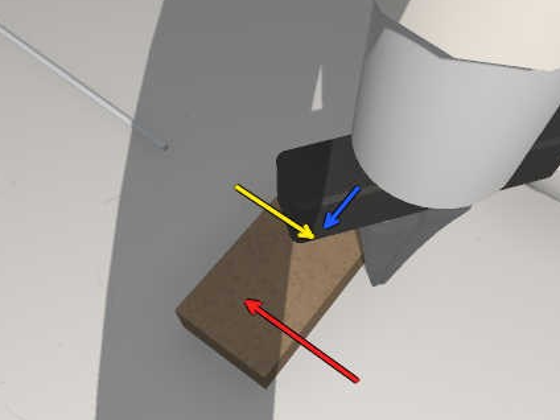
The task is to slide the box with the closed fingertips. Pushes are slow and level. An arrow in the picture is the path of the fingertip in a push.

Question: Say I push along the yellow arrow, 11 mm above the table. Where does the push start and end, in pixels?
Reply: From [237, 187] to [311, 236]

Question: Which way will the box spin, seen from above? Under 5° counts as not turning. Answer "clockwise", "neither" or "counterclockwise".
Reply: clockwise
